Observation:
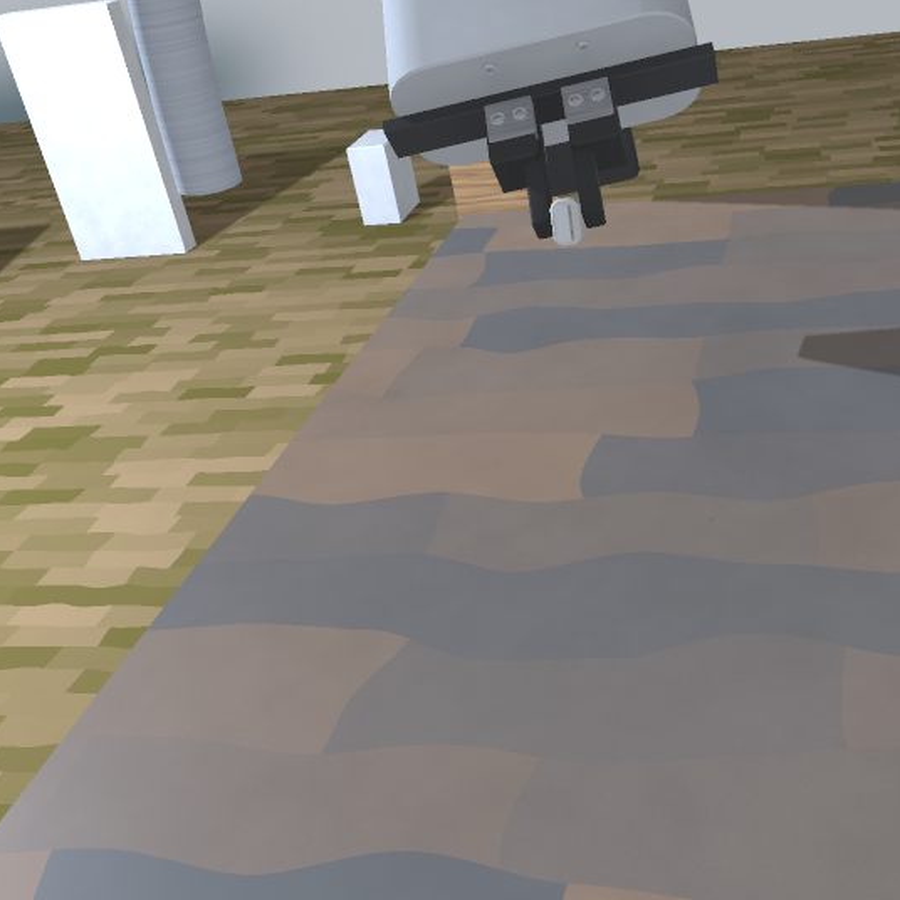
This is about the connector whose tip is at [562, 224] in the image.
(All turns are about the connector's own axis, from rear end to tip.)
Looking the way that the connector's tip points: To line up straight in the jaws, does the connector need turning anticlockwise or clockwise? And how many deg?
6° clockwise
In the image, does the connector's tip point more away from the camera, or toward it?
toward
